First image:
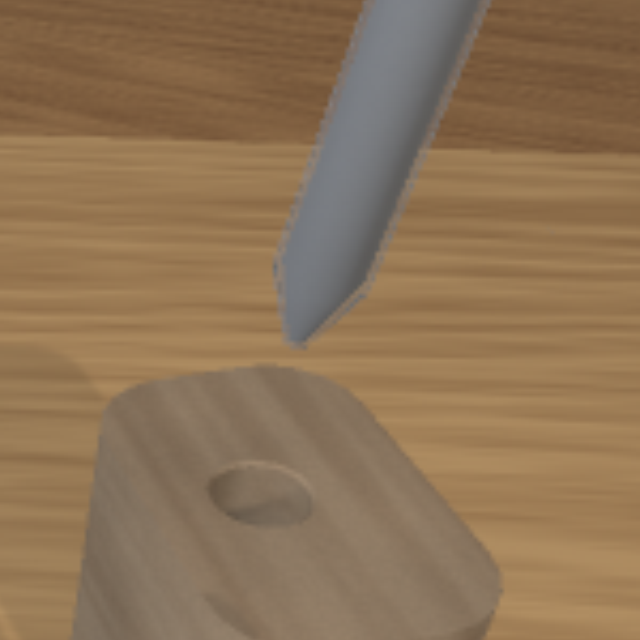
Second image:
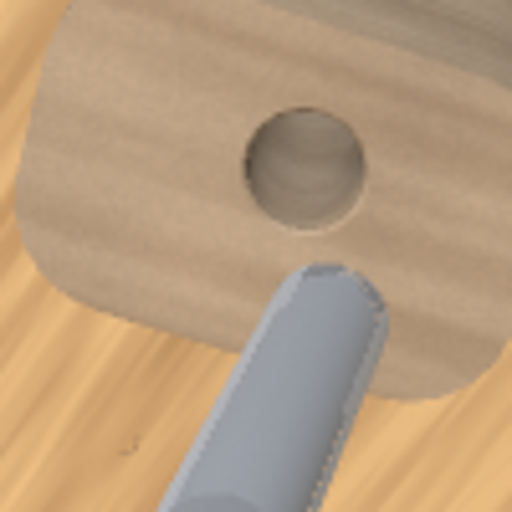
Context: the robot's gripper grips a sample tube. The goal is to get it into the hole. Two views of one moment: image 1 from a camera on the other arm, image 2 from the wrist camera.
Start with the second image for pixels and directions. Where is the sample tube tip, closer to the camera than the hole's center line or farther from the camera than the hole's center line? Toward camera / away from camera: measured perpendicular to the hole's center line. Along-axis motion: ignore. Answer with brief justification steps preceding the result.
The second image: leading end at [346, 283], hole at [305, 173]
The first image: leading end at [295, 342], hole at [262, 493]
Let g be the gap along the axis, d the offset away from the second image's camera, and s the offset to the right in the second image
s ≈ 5.1 mm
In the second image it looks 9.4 mm out along the axis: 0.29 g + 0.96 d - 0.04 s = 9.4
In the first image it looks 18.0 mm out along the axis: 0.8 g + 0.42 d + 0.43 s = 18.0
Solving: g = 17.2 mm, d = 4.8 mm
Answer: Farther

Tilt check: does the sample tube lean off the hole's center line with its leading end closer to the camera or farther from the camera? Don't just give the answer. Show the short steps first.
If it were straight, the sample tube would be seen about 20° from end-on
It's seen about 22° from end-on
Its back end leans 22 - 20 = 2° farther from the camera, so its leading end points closer to the camera
Answer: Closer

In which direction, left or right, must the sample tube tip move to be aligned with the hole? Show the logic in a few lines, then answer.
Leading end at [346, 283], hole at [305, 173]
Gap along the axis ≈ 17.3 mm
Pushed straight in, it lands at [351, 224]
Its miss has a component of 50.5 px right
Scale that way ≈ 9.9 px/mm
Offset = 50.5 / 9.9 = 5.1 mm
Answer: Left

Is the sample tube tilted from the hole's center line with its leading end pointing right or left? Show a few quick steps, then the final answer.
Leading end at [346, 283]
30 mm back along its center line: [287, 410]
If it were straight, that would be at [337, 408]
The difference has a component of 49.4 px left
At about 12.11 px/mm, that's 49.4 / 12.11 = 4.1 mm
Its back end leans asin(4.1 / 30) = 8° that way, so its leading end points right
Answer: Right
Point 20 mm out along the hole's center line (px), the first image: [294, 354]
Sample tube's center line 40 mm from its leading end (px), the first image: [417, 26]
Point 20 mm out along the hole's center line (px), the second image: [296, 238]
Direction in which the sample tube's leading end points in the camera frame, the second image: [0.14, -0.52, 0.84]
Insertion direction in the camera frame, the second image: [0.00, -0.52, 0.85]
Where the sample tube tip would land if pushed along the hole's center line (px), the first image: [268, 459]
